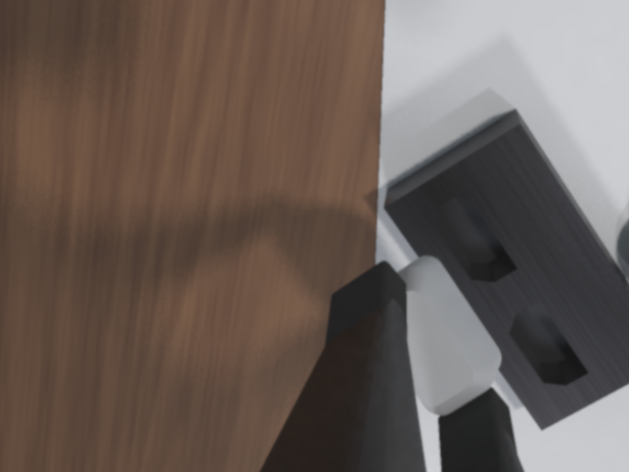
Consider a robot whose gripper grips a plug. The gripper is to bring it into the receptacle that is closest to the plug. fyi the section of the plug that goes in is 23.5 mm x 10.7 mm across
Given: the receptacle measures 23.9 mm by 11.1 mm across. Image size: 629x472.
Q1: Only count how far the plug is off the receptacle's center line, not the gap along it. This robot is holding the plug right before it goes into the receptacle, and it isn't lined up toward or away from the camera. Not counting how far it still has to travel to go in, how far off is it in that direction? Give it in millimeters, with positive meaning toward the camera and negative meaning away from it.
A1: -3.7 mm
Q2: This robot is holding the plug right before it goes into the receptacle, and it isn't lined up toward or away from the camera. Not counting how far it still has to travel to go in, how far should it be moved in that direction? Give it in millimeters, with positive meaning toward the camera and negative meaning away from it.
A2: +3.7 mm
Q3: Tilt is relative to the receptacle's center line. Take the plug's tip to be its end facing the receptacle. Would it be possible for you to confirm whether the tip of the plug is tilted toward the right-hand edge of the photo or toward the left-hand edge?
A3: It is tilted toward the right-hand edge.
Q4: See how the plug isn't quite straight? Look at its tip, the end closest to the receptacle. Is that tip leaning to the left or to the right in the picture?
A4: Right
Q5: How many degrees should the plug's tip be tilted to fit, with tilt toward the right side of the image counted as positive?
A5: -8°
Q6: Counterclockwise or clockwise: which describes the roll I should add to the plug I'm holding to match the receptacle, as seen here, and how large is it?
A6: Clockwise, 3°.
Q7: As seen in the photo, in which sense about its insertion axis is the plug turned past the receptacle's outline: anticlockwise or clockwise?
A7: anticlockwise
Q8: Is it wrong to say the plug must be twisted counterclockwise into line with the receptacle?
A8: Yes
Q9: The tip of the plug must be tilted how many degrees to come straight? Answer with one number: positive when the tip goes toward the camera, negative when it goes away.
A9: +14°
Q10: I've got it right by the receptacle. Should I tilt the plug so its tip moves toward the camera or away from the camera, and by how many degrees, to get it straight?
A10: Tip toward the camera, 14°
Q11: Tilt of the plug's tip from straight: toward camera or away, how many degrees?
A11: Away, 14°
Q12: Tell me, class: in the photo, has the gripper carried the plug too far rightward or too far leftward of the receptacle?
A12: It has carried it too far leftward.
